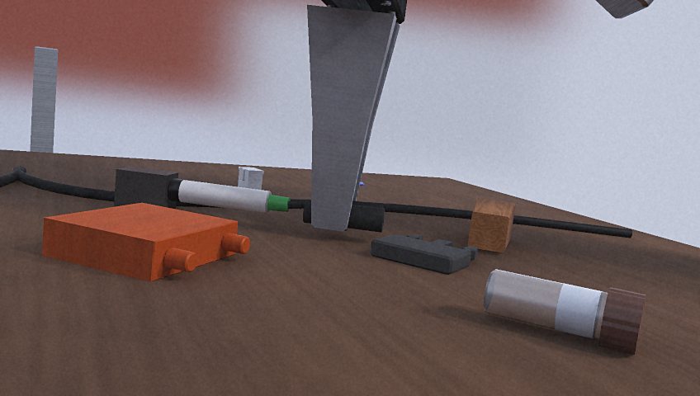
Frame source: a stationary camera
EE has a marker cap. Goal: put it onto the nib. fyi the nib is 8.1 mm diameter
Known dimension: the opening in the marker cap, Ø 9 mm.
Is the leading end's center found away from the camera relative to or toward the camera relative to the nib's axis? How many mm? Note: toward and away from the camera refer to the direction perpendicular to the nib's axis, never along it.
Can't tell exactly from this view: somewhere between 9.0 mm toward and 4.0 mm away. I'd look again from closer, or from another side.
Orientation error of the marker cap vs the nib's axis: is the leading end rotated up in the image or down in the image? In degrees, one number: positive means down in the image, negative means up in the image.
0
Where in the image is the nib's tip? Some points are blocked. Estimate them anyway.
[301, 206]
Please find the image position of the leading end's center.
[305, 210]
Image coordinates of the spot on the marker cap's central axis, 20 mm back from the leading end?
[343, 215]
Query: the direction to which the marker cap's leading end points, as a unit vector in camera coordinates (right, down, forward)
[-0.99, -0.12, 0.11]
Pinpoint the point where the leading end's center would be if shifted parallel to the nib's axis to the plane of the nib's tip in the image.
[300, 210]
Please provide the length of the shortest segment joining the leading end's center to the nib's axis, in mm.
2.0
